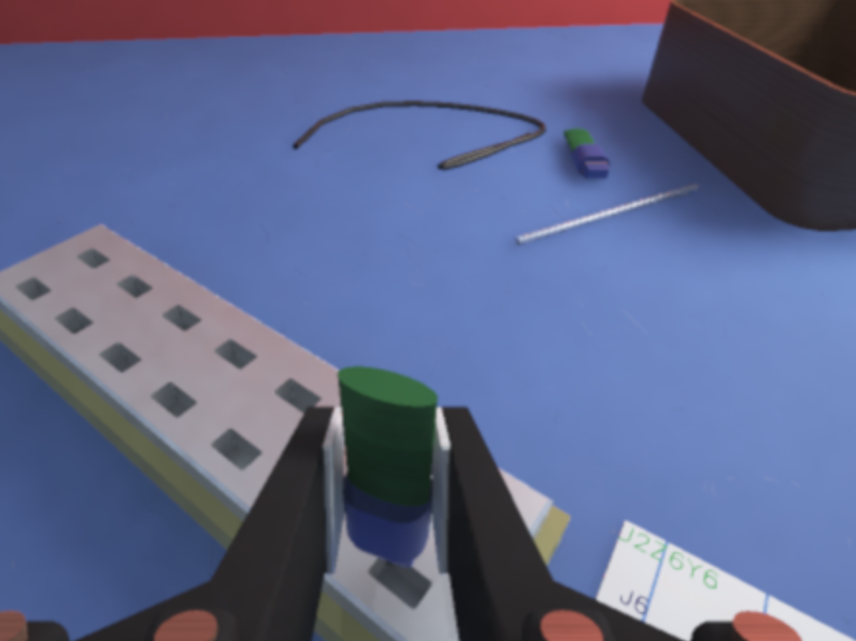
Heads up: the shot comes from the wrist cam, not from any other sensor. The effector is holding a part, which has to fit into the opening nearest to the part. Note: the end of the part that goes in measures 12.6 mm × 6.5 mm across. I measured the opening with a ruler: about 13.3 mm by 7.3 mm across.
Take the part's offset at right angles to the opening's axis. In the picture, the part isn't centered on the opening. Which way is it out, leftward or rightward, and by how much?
Leftward, 2.5 mm
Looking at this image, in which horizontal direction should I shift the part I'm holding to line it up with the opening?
To the right.
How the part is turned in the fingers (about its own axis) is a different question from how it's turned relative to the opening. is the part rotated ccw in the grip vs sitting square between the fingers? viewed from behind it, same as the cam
no
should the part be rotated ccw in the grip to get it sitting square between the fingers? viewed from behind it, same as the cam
yes
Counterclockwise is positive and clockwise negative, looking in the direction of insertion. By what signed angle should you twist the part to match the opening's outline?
-18°
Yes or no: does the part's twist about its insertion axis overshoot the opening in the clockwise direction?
No
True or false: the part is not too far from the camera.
False
